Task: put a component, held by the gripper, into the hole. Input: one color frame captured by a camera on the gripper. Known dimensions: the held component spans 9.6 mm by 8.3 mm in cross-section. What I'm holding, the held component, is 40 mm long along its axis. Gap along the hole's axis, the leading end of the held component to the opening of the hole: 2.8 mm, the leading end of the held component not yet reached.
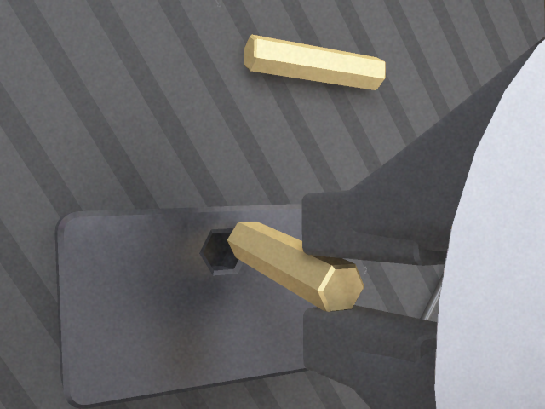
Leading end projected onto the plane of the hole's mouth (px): x=241, y=238
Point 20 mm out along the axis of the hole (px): x=256, y=256
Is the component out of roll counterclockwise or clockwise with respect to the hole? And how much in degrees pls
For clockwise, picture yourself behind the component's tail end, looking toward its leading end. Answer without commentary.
Clockwise, 2°
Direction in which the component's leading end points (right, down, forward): [-0.46, -0.17, 0.87]
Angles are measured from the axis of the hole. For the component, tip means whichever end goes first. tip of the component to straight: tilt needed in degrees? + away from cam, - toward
+5°
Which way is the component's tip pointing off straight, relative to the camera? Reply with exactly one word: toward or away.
toward
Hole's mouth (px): x=224, y=251
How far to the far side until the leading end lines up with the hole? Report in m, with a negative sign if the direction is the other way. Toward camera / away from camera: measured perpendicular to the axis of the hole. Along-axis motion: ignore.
-0.004
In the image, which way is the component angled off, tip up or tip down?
Tip up
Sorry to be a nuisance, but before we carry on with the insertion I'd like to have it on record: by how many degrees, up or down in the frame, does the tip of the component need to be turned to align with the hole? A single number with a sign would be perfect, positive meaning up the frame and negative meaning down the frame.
-10°
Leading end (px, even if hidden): x=245, y=238
